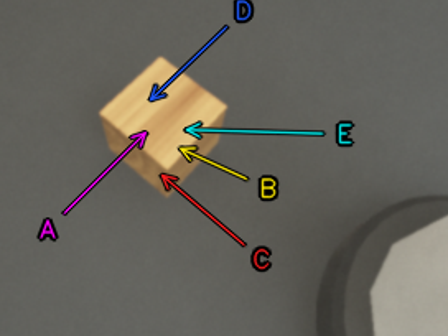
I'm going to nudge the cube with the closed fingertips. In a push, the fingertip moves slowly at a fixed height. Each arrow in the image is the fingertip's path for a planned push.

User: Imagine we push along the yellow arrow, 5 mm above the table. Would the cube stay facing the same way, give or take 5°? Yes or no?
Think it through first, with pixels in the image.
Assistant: The push goes from (246, 178) to (180, 148).
In the image, it goes mostly left.
The center of mass is at (163, 128). Projected to the push's height, it's at (163, 140).
The push's line passes through the center of mass.
Pushing left, through the center of mass, slides it with almost no turn.
Answer: Yes
